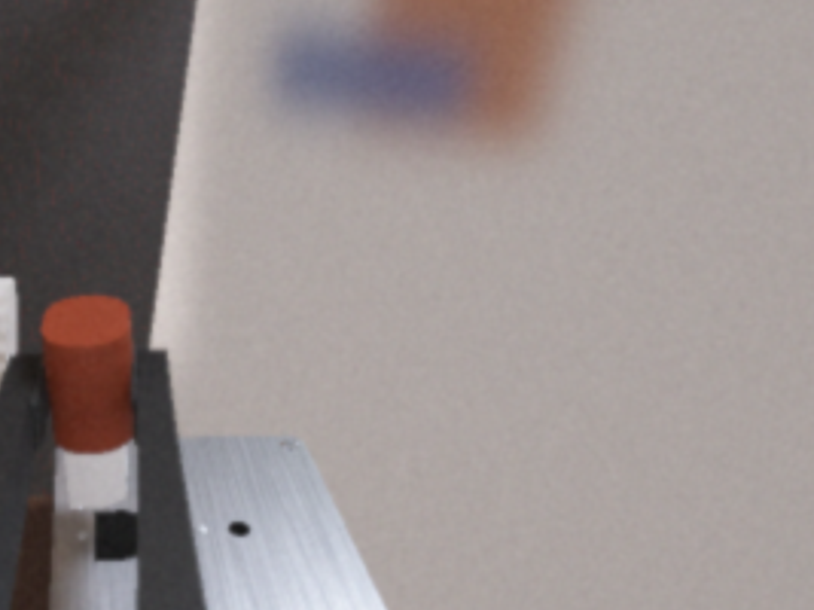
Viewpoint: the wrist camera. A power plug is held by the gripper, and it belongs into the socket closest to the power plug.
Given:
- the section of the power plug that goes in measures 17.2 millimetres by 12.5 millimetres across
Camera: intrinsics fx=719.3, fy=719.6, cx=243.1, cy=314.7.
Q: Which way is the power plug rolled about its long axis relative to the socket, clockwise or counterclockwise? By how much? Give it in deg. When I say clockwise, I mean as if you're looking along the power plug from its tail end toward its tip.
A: Clockwise, 4 deg
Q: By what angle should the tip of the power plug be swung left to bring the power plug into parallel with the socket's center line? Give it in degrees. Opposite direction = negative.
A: 6
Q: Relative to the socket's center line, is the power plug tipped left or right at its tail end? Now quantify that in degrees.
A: Left, 6 deg
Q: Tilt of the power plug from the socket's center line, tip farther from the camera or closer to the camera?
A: Farther
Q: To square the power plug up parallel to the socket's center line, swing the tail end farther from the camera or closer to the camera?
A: Farther
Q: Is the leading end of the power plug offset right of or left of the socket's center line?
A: Left
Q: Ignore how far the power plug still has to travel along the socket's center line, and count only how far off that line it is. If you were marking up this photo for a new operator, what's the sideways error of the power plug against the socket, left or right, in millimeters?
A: Left, 5.7 mm
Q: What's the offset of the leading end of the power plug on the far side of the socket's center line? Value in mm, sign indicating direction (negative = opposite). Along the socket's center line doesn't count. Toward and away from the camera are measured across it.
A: 3.1
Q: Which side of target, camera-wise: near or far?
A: Far.
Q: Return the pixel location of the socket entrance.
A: [121, 534]
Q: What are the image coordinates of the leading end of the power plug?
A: [100, 481]
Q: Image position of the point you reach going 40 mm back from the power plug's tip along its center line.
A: [87, 334]
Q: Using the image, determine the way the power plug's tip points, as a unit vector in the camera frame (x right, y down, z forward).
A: [-0.03, 0.88, 0.48]
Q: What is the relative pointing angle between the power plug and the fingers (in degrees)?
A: 90 deg
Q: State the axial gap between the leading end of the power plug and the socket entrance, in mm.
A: 12.8 mm
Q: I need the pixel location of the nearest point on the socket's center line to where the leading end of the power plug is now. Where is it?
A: [124, 490]
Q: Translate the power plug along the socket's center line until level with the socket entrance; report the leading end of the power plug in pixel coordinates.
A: [98, 525]
